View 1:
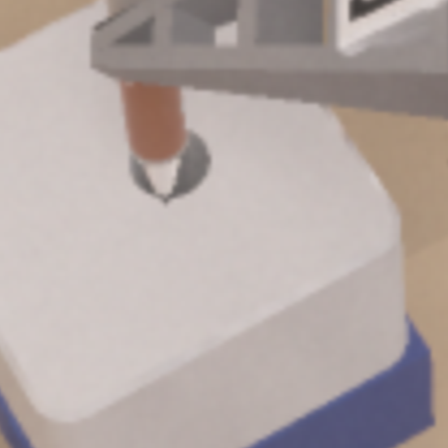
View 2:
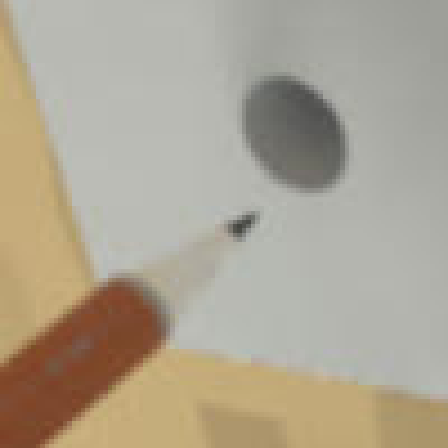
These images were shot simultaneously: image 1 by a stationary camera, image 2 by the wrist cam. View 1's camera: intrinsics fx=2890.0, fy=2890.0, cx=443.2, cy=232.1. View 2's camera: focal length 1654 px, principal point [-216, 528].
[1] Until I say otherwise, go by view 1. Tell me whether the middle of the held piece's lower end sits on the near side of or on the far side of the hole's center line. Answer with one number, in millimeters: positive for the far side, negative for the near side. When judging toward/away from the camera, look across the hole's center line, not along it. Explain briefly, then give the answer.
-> View 1: leading end at [166, 203], hole at [169, 161]
View 2: leading end at [254, 215], hole at [293, 135]
Let g be the gap along the axis, d the offset away from view 1's camera, and s the offset to the right in view 1
s ≈ -1.7 mm
In view 1 it looks -5.8 mm out along the axis: 0.47 g + 0.88 d = -5.8
In view 2 it looks 7.2 mm out along the axis: 0.74 g - 0.51 d - 0.43 s = 7.2
Solving: g = 3.1 mm, d = -8.2 mm
Answer: -8.2
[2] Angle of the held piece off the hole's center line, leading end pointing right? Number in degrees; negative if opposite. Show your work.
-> Leading end at [166, 203]
50 mm back along its center line: [140, 17]
If it were straight, that would be at [128, 28]
The difference has a component of 14.6 px right
At about 7.74 px/mm, that's 14.6 / 7.74 = 1.9 mm
Its back end leans asin(1.9 / 50) = 2° that way, so its leading end points left
Answer: -2
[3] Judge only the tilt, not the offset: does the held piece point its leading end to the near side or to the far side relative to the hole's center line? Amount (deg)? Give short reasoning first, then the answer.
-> If it were straight, the held piece would be seen about 28° from end-on
It's seen about 29° from end-on
Its back end leans 29 - 28 = 1° to the far side, so its leading end points to the near side
Answer: 1° to the near side
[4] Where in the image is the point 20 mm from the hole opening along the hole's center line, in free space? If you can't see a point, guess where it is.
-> [155, 96]
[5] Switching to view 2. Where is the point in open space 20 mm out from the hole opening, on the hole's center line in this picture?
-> [152, 243]
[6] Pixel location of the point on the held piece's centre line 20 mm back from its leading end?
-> [124, 322]
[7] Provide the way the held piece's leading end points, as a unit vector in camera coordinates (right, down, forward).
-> [0.72, -0.57, 0.40]
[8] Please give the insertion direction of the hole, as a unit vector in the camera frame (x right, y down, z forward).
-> [0.74, -0.57, 0.36]
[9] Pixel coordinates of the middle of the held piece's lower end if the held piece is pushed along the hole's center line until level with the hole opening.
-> [274, 199]
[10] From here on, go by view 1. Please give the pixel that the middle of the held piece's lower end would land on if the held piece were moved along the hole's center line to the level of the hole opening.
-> [168, 212]
